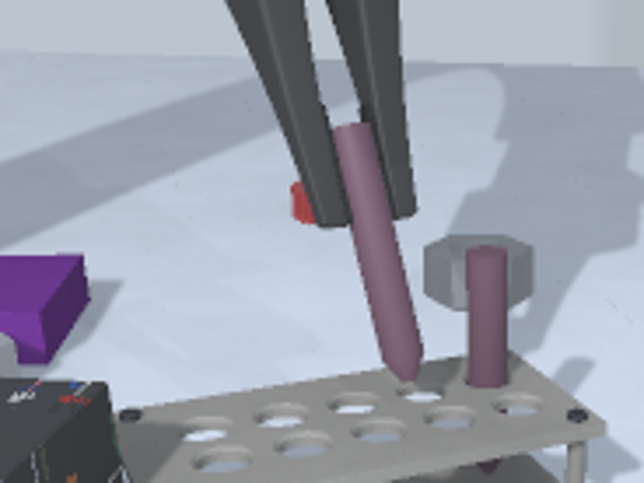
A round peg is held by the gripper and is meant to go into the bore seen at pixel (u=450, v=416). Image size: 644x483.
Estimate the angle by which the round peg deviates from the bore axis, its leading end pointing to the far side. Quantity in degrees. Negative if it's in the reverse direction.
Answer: -21

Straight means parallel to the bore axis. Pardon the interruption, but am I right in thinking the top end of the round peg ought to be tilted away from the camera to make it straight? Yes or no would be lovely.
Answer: No

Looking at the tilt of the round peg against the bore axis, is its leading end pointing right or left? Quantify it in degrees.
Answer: 12° right

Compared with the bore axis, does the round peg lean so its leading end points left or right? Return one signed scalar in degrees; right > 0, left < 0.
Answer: 12

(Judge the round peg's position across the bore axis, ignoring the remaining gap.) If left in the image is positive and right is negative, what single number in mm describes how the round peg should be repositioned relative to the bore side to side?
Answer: -10 mm

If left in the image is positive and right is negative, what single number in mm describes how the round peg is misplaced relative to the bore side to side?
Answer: +10 mm

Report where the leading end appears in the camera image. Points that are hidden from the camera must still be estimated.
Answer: (409, 381)

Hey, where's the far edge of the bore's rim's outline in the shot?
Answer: (449, 406)

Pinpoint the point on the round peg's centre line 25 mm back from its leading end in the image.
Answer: (385, 283)

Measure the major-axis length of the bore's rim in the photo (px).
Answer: 49

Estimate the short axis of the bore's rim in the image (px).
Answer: 20

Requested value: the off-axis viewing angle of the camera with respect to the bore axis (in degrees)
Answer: 66

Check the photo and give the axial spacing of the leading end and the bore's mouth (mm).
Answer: 8

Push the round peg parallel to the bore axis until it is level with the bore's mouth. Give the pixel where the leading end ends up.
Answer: (410, 411)

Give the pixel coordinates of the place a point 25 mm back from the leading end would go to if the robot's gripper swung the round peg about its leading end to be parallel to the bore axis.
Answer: (405, 285)

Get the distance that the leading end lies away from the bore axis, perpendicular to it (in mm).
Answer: 11
